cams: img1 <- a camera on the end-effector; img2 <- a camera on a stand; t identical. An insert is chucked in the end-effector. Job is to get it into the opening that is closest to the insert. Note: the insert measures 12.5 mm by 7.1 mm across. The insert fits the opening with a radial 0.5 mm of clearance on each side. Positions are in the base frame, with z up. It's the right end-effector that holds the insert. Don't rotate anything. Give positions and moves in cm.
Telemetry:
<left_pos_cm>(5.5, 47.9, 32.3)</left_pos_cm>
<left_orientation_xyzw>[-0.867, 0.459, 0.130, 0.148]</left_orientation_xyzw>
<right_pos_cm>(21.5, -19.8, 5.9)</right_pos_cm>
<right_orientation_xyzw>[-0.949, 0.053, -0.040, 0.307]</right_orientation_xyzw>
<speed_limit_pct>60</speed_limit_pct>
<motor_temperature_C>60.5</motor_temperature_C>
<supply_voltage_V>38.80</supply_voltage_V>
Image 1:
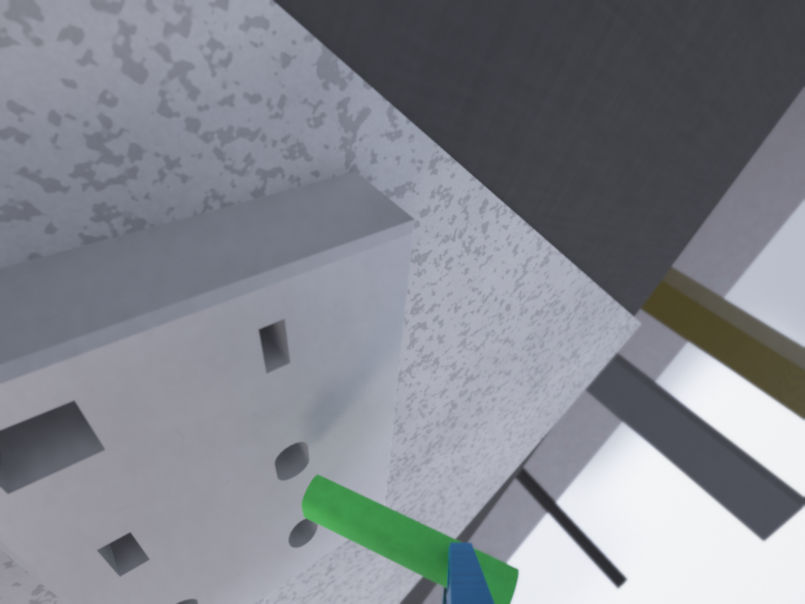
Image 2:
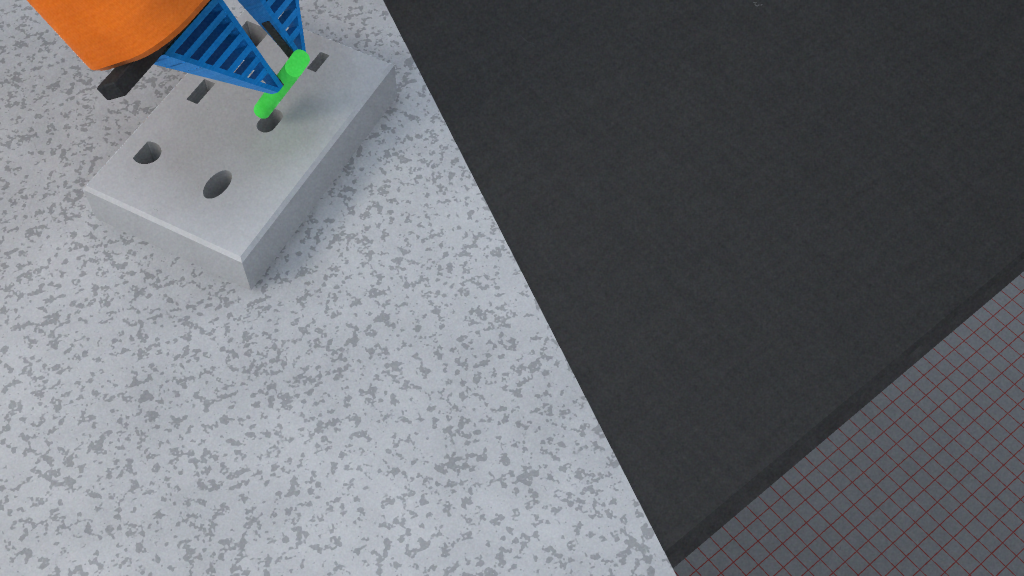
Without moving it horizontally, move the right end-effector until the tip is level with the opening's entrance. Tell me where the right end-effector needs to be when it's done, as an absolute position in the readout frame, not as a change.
(21.5, -19.8, 5.0)
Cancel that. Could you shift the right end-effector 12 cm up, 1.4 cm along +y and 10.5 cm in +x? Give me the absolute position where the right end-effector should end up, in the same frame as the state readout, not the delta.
(32.0, -18.4, 17.9)
